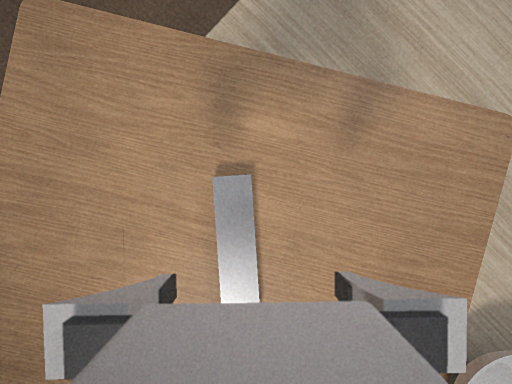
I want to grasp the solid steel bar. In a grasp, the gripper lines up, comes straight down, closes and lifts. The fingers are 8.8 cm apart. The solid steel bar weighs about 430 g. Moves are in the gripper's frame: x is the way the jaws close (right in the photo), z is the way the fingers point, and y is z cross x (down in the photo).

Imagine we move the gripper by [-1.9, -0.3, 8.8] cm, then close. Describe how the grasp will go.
It's held firmly, and lifts cleanly.

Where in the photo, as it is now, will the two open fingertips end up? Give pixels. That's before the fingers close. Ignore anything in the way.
[184, 243] and [283, 242]

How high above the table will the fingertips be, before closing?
1.0 cm
